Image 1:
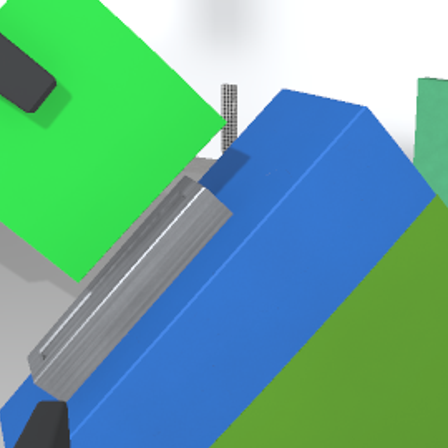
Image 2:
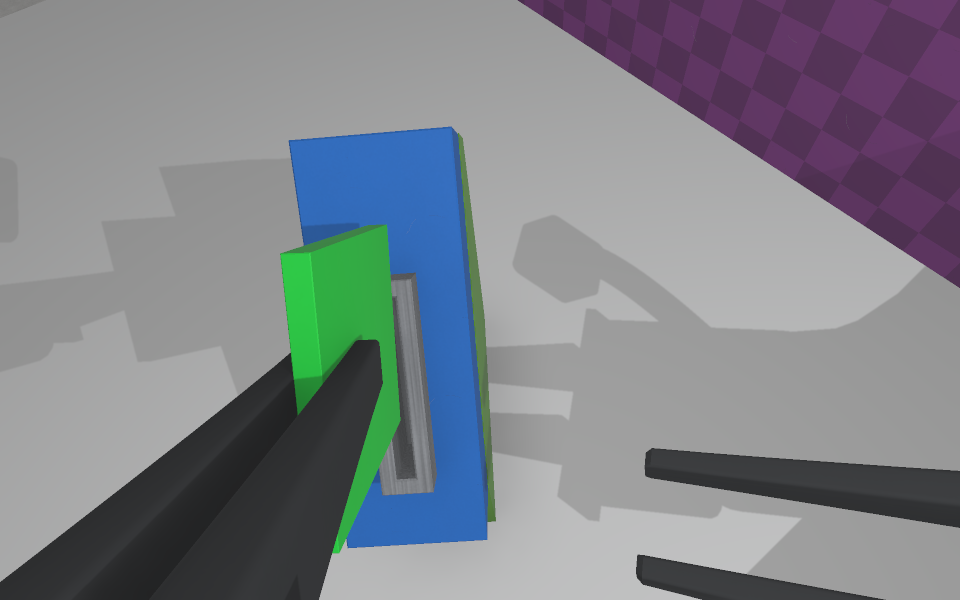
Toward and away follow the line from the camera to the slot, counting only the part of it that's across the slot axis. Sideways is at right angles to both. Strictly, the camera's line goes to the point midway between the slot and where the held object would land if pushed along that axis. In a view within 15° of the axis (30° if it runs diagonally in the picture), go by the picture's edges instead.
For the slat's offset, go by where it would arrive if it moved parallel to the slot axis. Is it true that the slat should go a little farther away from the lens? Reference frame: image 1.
Yes
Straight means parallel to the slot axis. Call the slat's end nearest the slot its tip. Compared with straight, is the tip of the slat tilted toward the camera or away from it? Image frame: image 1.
The tip is tilted 2° toward the camera.
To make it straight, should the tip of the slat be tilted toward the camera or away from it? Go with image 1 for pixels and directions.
The tip should be tilted 2° away from the camera.
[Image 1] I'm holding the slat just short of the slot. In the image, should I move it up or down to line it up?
down
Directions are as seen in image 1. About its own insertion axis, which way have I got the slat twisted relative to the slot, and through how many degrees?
Clockwise, through 2 degrees.
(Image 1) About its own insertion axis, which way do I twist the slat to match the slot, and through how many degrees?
Counterclockwise, through 2 degrees.
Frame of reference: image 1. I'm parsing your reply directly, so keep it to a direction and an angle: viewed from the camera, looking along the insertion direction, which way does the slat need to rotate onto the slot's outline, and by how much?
counterclockwise 2°
